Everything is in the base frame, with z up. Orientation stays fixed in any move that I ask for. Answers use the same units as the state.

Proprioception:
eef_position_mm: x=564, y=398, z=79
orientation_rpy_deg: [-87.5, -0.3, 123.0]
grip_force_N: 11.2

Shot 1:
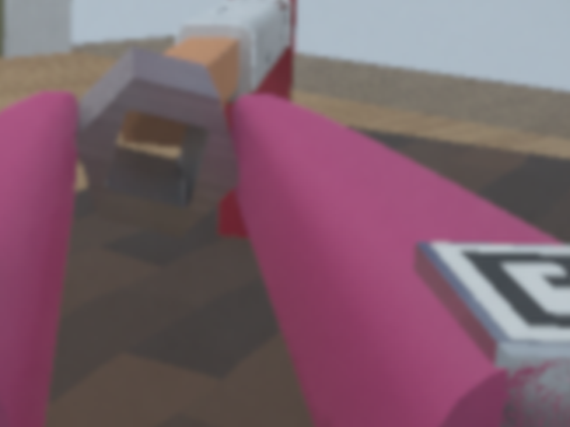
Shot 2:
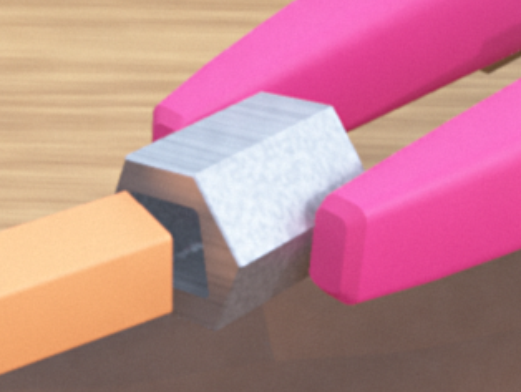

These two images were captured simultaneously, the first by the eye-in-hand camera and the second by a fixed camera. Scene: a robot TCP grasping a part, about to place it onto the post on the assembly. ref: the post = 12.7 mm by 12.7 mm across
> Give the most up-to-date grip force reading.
11.2 N
